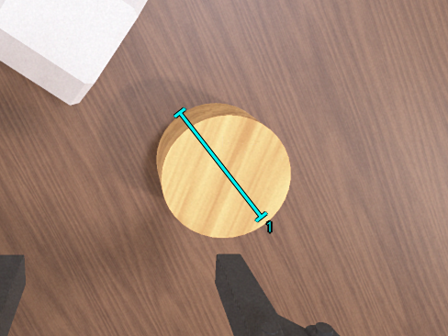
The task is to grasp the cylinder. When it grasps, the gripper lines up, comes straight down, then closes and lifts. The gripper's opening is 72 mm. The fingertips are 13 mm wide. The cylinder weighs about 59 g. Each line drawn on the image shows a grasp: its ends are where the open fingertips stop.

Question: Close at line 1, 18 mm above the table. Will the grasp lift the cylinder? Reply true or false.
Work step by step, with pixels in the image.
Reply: Open fingertips: [179, 112] and [261, 216]
Way in: clear.
The fingers overlap it by 13 mm from their tips.
Width at the pads: 62 mm
Once gripped, the pads press on it head-on.
Weight: about 59 g
Center of mass: [219, 168], 1 mm horizontally from the middle of where it's gripped
The pads can hold that.
Answer: true
